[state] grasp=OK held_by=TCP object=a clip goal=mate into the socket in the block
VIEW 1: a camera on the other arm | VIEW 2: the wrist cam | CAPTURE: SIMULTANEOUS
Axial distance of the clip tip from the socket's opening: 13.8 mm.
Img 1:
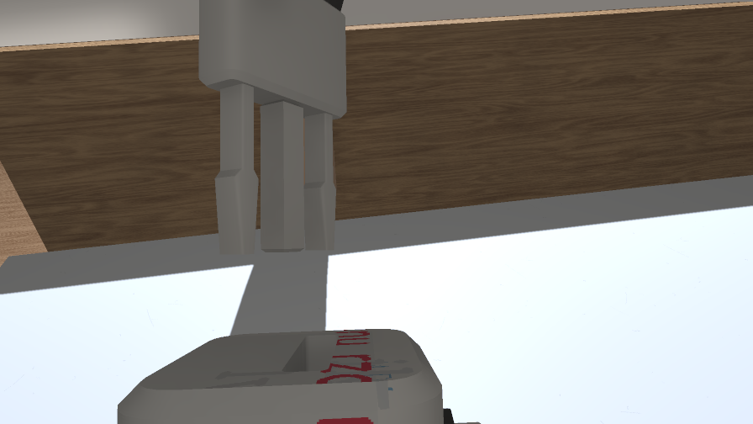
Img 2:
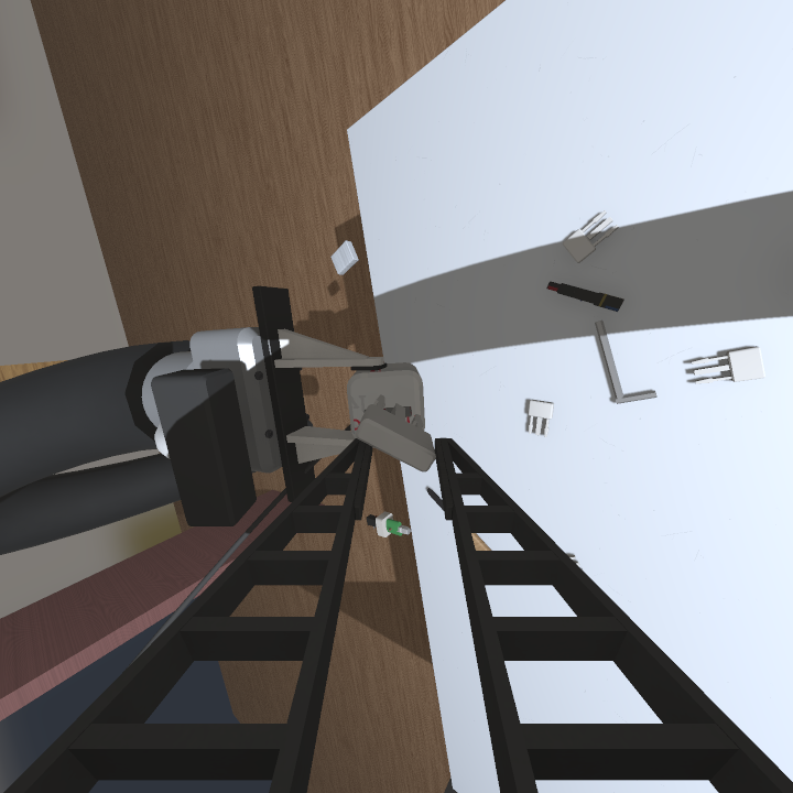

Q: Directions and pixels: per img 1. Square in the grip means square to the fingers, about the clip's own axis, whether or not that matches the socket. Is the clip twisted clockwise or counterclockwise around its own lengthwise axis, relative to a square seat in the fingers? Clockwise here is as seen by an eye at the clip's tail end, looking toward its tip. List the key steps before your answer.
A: Across its tip, its midline runs from (271, 252) to (294, 252)
Square in the fingers, that would run from (267, 252) to (298, 251)
So it's rolled about 29° clockwise
Final answer: clockwise
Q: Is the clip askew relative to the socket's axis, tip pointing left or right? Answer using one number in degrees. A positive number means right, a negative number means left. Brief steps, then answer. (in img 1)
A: Tip at (282, 252)
30 mm back along its center line: (281, 58)
If it were straight, that would be at (279, 60)
The difference has a component of 2.6 px right
At about 6.51 px/mm, that's 2.6 / 6.51 = 0.4 mm
Its tail end leans asin(0.4 / 30) = 1° that way, so its tip points left
Final answer: -1
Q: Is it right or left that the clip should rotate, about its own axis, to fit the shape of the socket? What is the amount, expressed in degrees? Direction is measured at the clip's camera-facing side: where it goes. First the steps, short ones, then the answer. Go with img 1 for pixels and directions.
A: Across its tip, its midline runs from (271, 252) to (294, 252)
Matched to the socket, that would run from (267, 252) to (298, 251)
So it's rolled about 33° left
Final answer: 33° right
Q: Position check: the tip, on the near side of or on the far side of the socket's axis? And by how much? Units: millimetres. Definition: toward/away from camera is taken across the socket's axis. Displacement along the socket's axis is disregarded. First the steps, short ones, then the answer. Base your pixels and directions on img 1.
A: Img 1: tip at (282, 252), socket at (315, 350)
Img 2: tip at (398, 409), socket at (388, 413)
Let g be the gap along the axis, d the offset away from img 1's camera, and s the offset to the right in img 1
s ≈ -4.3 mm
In img 1 it looks 14.6 mm out along the axis: 0.98 g + 0.2 d + 0.01 s = 14.6
In img 2 it looks 4.4 mm across the axis (right is positive): 0.96 d + 0.29 s = 4.4
Solving: g = 13.7 mm, d = 5.9 mm
Final answer: 5.9 mm to the far side
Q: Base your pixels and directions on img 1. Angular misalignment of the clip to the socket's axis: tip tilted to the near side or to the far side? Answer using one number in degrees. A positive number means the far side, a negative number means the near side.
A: 2
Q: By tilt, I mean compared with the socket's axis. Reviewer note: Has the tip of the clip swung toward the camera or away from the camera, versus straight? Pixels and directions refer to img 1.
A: The tip has swung 2° away from the camera.
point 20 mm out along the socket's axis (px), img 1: (311, 206)
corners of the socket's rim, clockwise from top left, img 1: (306, 335), (339, 334), (328, 370), (280, 372)
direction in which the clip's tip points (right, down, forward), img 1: [0.02, 1.00, -0.06]
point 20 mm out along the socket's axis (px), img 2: (386, 425)
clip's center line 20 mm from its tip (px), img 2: (397, 424)
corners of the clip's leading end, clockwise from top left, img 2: (380, 394), (420, 415), (415, 424), (375, 403)
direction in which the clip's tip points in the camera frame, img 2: [0.00, -0.25, 0.97]
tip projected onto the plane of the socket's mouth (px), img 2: (397, 402)
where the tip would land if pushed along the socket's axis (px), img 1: (284, 344)
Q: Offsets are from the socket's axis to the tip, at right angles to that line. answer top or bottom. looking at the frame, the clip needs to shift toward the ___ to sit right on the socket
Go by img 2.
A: bottom
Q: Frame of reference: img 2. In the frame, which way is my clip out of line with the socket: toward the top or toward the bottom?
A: top
